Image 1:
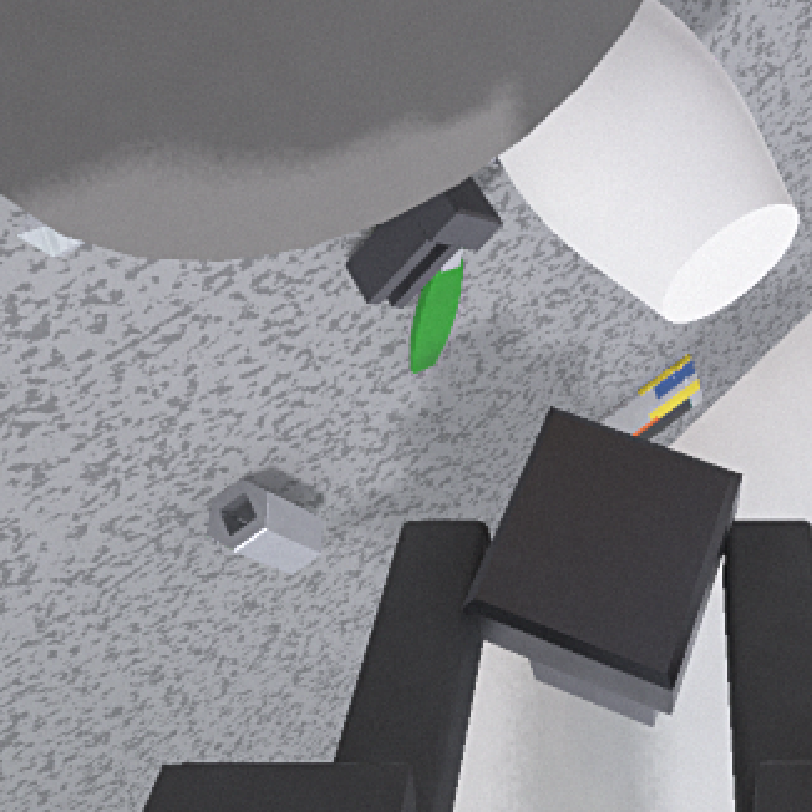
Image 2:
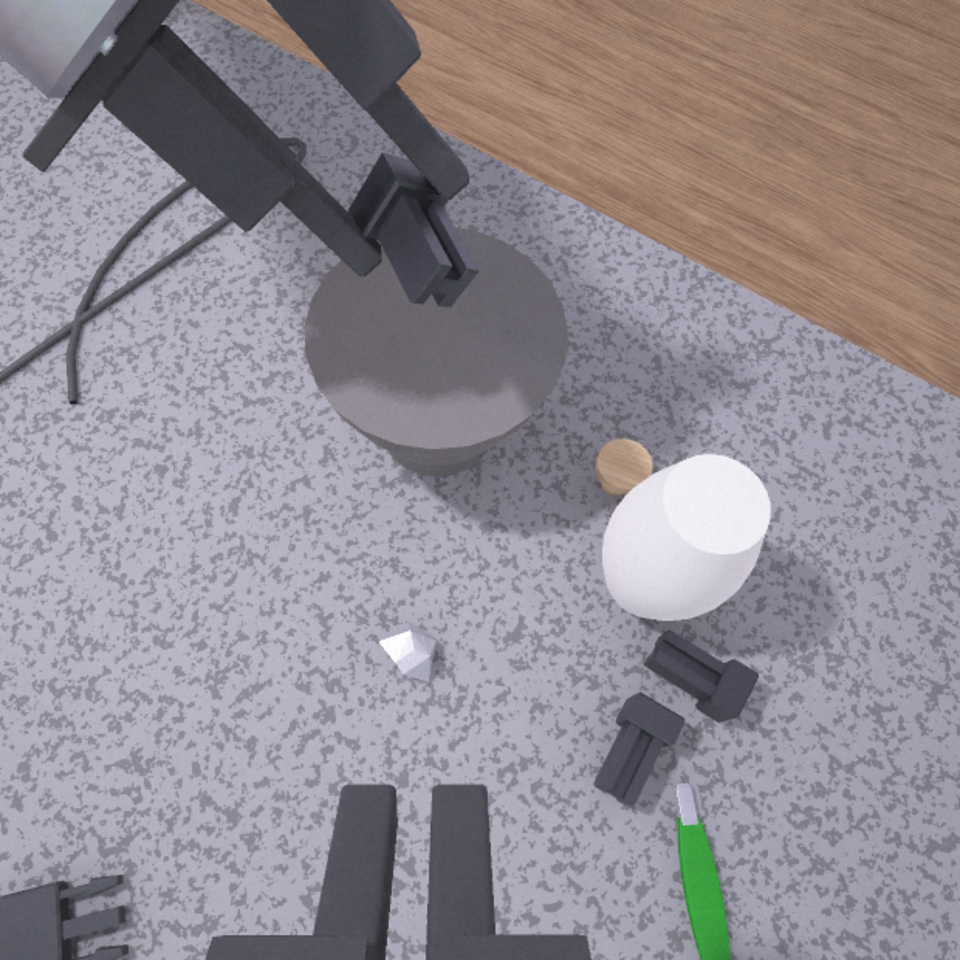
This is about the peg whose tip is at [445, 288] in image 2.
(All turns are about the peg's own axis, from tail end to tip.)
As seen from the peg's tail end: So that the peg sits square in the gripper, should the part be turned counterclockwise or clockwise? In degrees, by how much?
counterclockwise, 20 degrees
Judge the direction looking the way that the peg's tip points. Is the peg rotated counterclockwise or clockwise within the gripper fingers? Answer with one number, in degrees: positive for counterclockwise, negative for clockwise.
-20
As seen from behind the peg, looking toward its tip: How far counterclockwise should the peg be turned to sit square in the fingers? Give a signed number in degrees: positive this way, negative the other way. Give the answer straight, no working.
20
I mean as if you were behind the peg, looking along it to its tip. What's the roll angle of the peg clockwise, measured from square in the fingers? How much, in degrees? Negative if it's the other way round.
20
